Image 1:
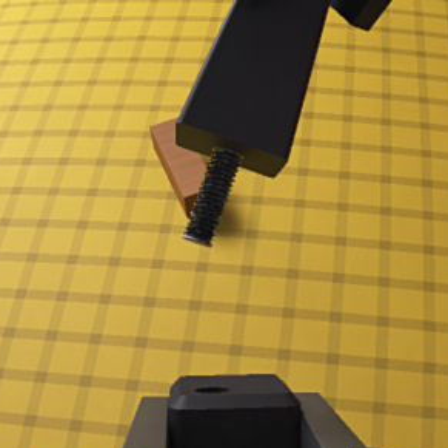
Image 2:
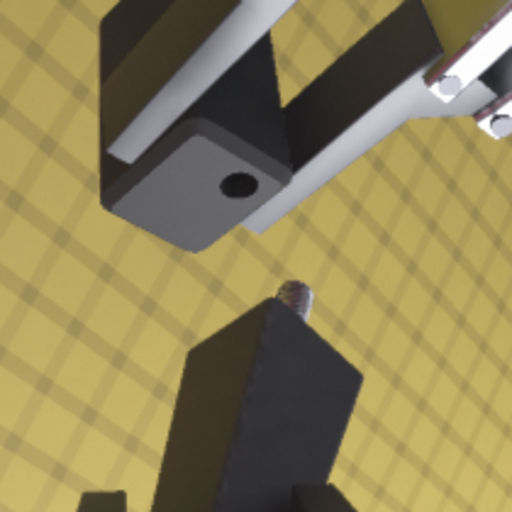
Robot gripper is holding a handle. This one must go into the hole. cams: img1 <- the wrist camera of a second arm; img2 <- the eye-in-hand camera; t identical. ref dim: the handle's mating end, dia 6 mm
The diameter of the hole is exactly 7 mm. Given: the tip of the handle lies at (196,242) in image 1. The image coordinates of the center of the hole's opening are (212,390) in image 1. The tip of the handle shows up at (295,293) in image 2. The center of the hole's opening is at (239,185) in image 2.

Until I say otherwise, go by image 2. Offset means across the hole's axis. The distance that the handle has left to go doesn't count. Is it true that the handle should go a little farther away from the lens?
Yes
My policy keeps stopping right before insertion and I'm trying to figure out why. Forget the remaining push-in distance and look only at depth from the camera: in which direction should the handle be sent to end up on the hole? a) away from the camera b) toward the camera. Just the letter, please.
a
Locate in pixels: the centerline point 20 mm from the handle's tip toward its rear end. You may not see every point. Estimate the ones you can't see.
(271,376)
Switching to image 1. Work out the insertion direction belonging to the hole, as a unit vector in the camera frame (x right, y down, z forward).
[0.01, 0.98, 0.19]
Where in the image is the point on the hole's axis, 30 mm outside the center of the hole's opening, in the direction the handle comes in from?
(210,234)
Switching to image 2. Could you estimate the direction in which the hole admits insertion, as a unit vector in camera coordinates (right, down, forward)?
[-0.05, -0.87, 0.49]
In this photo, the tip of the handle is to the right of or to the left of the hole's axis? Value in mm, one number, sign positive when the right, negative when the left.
7
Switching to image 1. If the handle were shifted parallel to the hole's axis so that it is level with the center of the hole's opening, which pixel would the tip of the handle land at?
(199,397)
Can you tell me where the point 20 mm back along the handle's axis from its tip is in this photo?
(232,140)
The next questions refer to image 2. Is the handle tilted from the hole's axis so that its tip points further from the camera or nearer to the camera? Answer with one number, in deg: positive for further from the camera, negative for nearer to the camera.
13
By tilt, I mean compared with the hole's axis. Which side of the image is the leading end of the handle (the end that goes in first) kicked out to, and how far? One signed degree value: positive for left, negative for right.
-16°
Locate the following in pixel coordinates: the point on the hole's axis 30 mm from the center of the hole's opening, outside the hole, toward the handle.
(253,317)
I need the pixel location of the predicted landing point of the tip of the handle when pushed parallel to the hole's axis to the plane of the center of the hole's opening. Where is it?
(279,169)
